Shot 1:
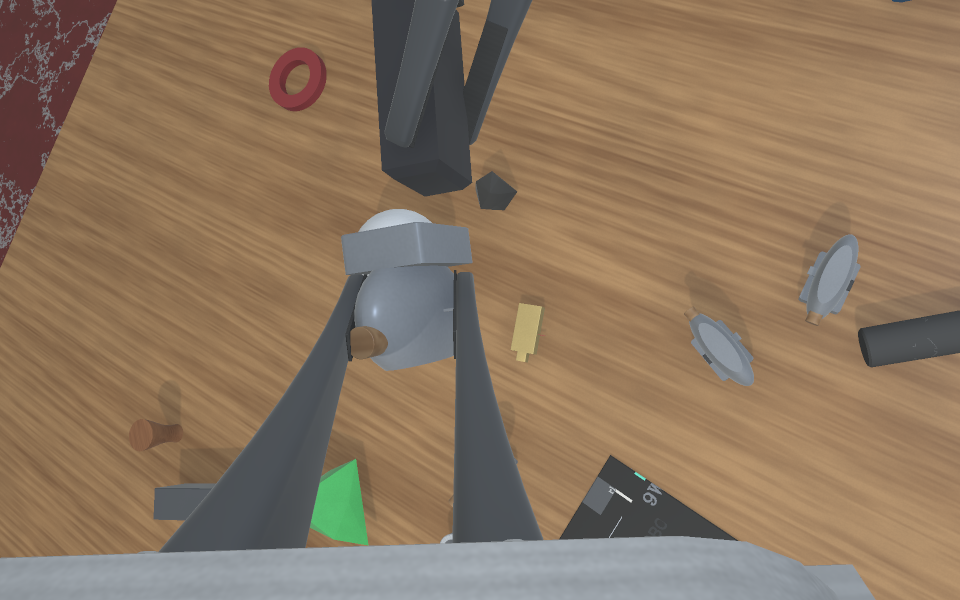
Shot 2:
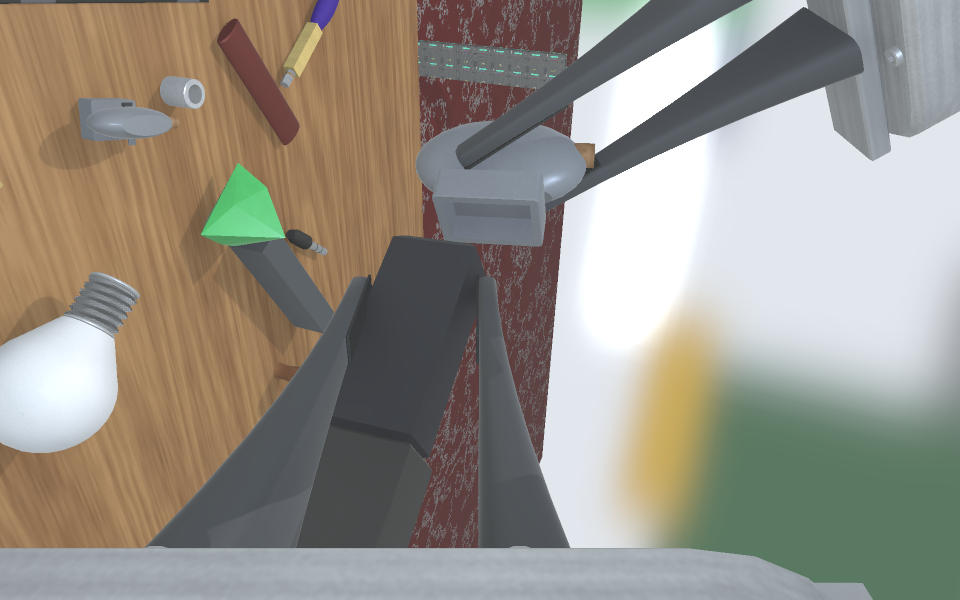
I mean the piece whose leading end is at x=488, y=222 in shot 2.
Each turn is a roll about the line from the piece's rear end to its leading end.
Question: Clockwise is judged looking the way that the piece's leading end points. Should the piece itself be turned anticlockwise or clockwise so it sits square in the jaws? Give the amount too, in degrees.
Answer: Clockwise, 24°

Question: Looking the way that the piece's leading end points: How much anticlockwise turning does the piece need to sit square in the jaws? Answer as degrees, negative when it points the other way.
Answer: -24

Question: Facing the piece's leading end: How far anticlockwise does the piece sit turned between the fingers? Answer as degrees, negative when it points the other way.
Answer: -24

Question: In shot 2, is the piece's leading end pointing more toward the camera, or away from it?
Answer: Toward
